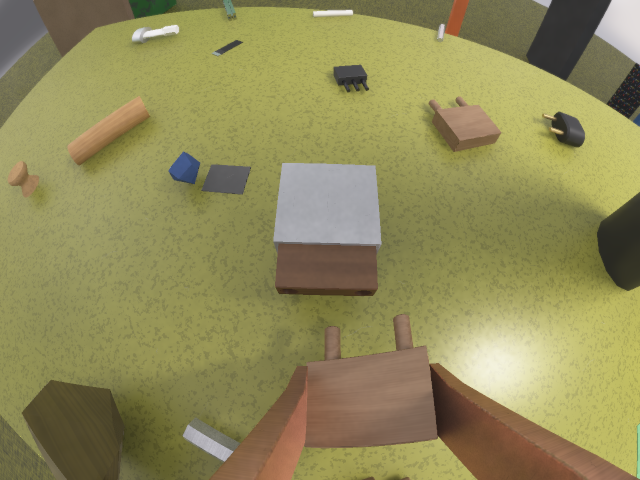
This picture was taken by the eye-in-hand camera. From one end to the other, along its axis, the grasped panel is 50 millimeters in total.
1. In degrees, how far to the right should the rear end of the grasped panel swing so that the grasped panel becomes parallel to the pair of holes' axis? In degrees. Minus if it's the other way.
-2
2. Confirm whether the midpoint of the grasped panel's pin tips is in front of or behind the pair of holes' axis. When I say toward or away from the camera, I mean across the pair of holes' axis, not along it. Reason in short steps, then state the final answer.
Leading end at [365, 323], pair of holes at [326, 292]
Gap along the axis ≈ 10.9 mm
Pushed straight in, it lands at [365, 297]
Its miss has a component of 5.4 px away from the viewer
Scale that way ≈ 0.61 px/mm
Offset = 5.4 / 0.61 = 8.9 mm
=> behind
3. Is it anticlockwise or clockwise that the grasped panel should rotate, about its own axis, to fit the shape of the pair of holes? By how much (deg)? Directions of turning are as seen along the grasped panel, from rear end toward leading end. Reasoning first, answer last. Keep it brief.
Across its leading end, its midline runs from [325, 329] to [408, 315]
Matched to the pair of holes, that would run from [322, 323] to [407, 322]
So it's rolled about 22° anticlockwise
=> clockwise, 22°
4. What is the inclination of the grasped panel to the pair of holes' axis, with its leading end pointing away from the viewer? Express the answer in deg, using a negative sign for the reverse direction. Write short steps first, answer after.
If it were straight, the grasped panel would be seen about 81° from end-on
It's seen about 65° from end-on
Its rear end leans 81 - 65 = 16° toward the viewer, so its leading end points away from the viewer
=> 16
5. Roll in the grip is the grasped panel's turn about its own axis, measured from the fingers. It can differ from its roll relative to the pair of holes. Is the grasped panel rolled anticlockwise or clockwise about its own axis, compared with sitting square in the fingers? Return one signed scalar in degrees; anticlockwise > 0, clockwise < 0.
22
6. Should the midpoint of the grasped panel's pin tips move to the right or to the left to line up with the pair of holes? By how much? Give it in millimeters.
left, 15.9 mm
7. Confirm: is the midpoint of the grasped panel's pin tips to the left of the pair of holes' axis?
no
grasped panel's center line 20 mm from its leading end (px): [368, 369]
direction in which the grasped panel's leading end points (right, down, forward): [0.01, -0.76, 0.65]
